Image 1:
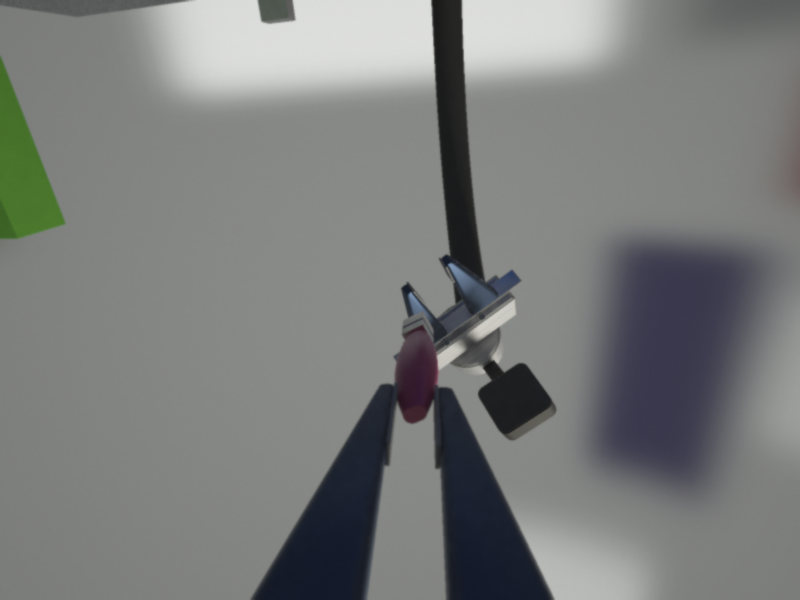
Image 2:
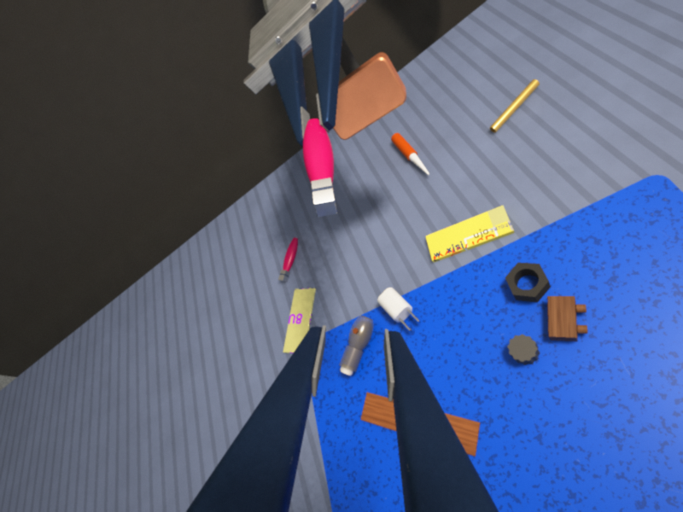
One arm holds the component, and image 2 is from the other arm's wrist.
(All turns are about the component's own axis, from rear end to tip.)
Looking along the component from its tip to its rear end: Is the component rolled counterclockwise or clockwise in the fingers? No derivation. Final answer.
Clockwise
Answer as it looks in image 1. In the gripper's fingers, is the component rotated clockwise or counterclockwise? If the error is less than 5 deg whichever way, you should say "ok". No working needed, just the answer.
Counterclockwise
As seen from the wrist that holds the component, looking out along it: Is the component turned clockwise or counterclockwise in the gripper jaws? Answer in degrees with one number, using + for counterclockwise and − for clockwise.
+31
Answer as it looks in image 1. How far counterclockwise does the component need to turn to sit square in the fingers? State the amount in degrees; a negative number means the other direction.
-31
